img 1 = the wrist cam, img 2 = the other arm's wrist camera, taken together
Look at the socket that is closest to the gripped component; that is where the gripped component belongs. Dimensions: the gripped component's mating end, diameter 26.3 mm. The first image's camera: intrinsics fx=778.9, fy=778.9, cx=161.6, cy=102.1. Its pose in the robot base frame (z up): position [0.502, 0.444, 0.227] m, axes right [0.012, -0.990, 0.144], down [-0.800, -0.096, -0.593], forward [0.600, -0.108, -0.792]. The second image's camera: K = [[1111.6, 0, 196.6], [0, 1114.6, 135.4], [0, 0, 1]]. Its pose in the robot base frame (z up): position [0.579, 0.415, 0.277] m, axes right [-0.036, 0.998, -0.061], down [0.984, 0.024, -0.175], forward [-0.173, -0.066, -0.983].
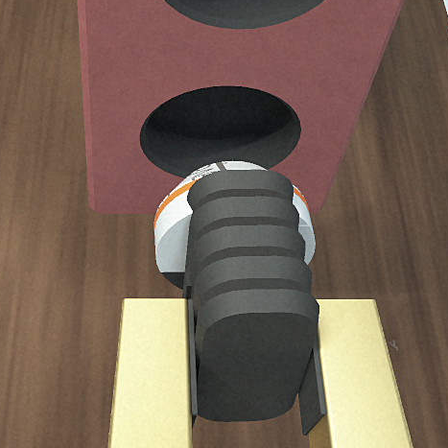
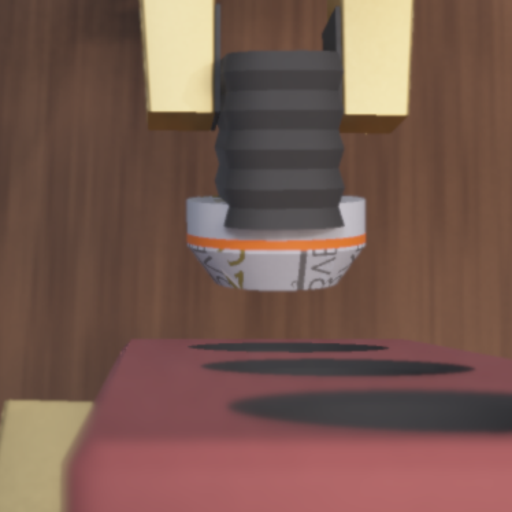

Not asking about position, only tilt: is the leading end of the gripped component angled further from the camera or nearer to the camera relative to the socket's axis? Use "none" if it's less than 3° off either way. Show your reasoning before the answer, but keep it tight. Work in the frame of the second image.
If it were straight, the gripped component would be seen about 91° from end-on
It's seen about 82° from end-on
Its rear end leans 91 - 82 = 9° nearer to the camera, so its leading end points further from the camera
=> further

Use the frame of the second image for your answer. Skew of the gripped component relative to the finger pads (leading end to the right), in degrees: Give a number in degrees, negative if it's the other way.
1

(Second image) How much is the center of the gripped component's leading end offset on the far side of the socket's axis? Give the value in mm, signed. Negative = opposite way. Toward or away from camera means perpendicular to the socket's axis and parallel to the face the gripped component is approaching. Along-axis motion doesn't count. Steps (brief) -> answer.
The second image: leading end at (275, 281), socket at (287, 347)
The first image: leading end at (227, 196), socket at (220, 137)
Let g be the gap along the axis, d the offset away from the second image's camera, and s the offset to the right in the second image
s ≈ -1.7 mm
In the second image it looks 9.5 mm out along the axis: 1.0 g + 0.05 d = 9.5
In the first image it looks 10.4 mm out along the axis: 0.81 g + 0.57 d - 0.16 s = 10.4
Solving: g = 9.3 mm, d = 4.6 mm
=> 4.6

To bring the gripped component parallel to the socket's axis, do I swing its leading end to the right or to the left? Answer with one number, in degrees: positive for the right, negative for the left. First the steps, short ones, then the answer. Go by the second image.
Leading end at (275, 281)
30 mm back along its center line: (274, 79)
If it were straight, that would be at (274, 82)
The difference has a component of 0.4 px to the right
At about 6.65 px/mm, that's 0.4 / 6.65 = 0.1 mm
Its rear end leans asin(0.1 / 30) = 0° that way
=> 0
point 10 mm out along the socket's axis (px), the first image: (224, 184)
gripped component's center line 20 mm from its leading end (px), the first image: (241, 294)
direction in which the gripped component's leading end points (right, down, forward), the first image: [-0.04, -0.68, 0.73]
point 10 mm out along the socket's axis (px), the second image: (287, 276)
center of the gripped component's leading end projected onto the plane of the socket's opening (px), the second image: (276, 345)
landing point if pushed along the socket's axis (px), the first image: (223, 152)

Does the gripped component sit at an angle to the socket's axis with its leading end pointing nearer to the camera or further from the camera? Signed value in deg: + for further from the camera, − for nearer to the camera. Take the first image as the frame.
8
